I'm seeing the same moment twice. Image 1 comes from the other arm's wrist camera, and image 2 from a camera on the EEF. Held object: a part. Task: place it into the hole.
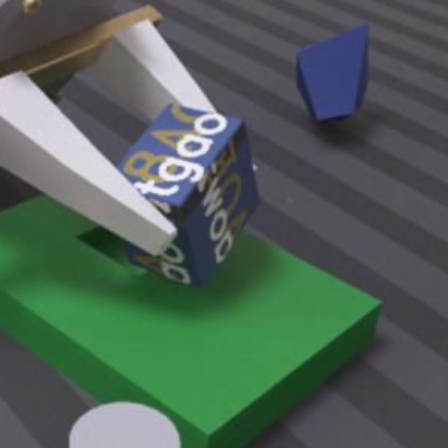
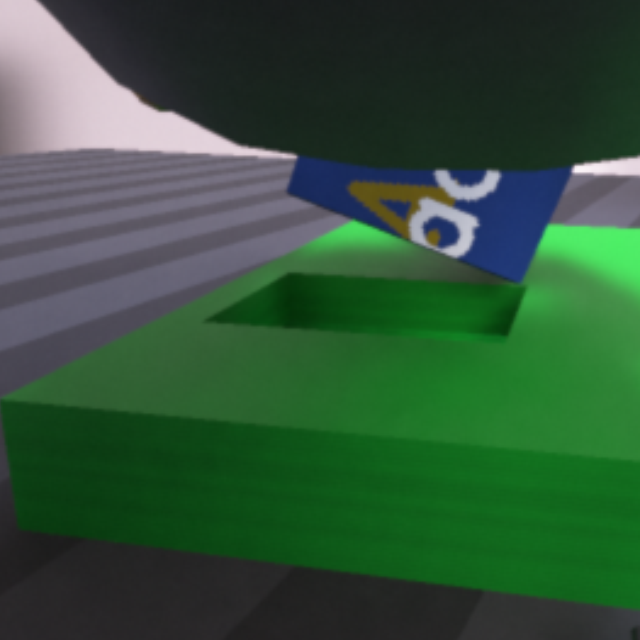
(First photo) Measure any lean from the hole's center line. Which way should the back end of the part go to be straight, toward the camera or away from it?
Away from the camera, by 16°.
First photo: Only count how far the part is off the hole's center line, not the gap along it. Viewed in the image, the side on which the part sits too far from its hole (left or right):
Right
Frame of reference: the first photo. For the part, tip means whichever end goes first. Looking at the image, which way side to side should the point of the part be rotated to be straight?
Left
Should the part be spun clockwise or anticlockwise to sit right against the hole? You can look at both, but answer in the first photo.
clockwise
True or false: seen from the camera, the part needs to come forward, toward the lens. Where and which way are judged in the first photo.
False
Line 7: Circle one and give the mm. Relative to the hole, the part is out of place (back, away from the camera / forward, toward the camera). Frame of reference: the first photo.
Forward, toward the camera, 9.9 mm
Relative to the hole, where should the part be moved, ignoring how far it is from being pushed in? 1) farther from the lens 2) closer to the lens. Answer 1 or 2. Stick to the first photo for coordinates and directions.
1
